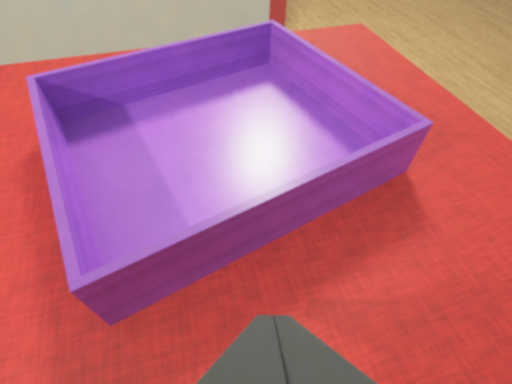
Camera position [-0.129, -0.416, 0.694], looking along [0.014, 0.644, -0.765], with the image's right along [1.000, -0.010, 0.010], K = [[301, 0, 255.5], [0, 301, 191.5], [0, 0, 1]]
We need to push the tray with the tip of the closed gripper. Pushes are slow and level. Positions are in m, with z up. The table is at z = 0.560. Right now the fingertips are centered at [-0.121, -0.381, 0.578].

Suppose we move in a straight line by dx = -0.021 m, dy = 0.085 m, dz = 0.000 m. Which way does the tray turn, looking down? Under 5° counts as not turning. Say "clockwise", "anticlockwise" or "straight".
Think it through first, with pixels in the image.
The push goes from [273, 321] to [227, 160].
In the image, it goes mostly up.
The center of mass is at [218, 133]. Projected to the push's height, it's at [217, 124].
The push's line passes through the center of mass.
Pushing up, through the center of mass, slides it with almost no turn.
Answer: straight
